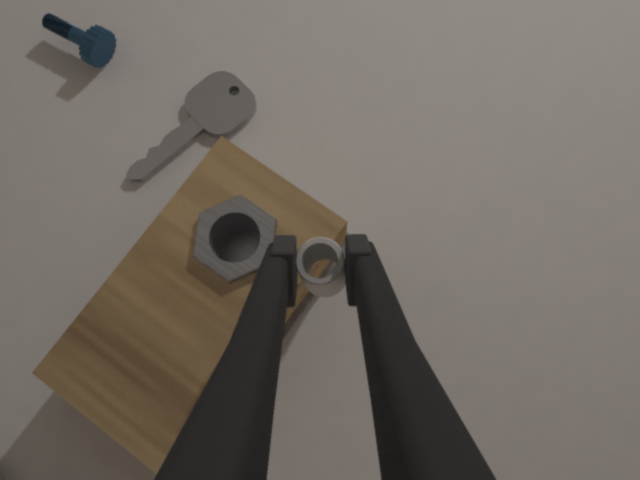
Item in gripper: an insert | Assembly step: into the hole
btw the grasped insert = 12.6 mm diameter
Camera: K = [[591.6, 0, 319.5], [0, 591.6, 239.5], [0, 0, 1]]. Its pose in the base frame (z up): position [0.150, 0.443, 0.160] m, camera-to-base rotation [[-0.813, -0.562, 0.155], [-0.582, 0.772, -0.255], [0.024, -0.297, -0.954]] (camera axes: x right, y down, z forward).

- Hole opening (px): x=234, y=237
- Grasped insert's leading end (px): x=325, y=275
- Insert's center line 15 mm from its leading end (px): x=320, y=263
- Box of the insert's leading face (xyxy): [303, 253, 347, 297]
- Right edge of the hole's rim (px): x=260, y=237
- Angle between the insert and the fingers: 32°
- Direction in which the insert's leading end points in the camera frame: [0.08, 0.26, 0.96]
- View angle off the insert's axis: 13°
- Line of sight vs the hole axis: 17°
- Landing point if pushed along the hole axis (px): x=325, y=276
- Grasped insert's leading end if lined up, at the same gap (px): x=233, y=235
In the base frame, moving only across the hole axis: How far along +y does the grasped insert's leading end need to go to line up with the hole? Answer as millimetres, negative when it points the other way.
5.9
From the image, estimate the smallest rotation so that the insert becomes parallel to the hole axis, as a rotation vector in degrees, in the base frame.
[0, -4, 0]
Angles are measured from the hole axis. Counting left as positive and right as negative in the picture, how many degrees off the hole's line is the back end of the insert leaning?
3°
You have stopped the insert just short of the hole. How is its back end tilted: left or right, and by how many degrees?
Left, 3°
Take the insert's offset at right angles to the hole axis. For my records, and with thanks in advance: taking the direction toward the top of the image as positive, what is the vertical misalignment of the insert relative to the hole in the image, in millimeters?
-11.7 mm
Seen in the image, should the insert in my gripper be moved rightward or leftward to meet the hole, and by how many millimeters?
Leftward, 26.5 mm
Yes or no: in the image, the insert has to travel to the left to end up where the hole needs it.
Yes
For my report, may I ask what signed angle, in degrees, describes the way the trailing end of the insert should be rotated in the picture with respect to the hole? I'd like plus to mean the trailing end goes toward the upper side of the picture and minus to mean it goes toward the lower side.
-2°
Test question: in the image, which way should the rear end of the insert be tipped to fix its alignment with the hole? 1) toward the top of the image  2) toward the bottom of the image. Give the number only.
2
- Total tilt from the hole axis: 4°
